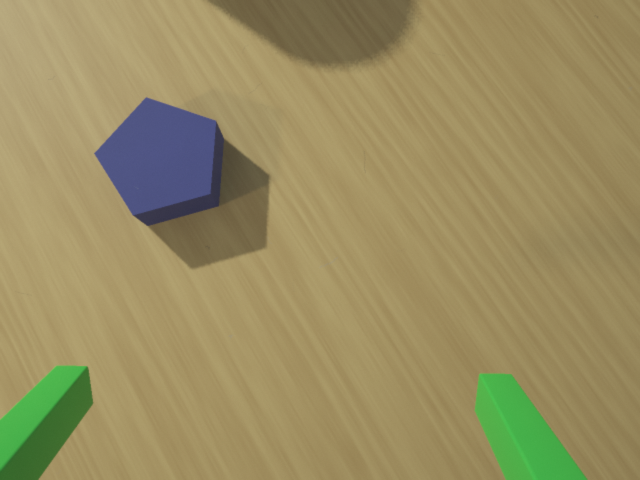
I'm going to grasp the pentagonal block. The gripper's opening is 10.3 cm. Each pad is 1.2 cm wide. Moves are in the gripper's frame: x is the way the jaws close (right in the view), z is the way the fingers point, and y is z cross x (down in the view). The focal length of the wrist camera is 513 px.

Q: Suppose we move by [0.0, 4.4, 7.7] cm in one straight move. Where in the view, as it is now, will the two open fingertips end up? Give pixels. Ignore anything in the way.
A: [180, 373] and [416, 378]

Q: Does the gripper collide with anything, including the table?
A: No

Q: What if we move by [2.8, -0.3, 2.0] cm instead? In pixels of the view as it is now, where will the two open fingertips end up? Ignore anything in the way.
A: [210, 342] and [550, 348]

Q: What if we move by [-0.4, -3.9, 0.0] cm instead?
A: [57, 248] and [478, 255]

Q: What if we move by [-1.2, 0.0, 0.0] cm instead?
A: [47, 384] and [432, 392]

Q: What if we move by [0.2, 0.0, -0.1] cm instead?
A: [97, 387] and [485, 394]

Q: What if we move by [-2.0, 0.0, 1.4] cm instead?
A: [43, 356] and [392, 362]

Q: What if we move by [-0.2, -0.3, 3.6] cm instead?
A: [130, 316] and [440, 322]
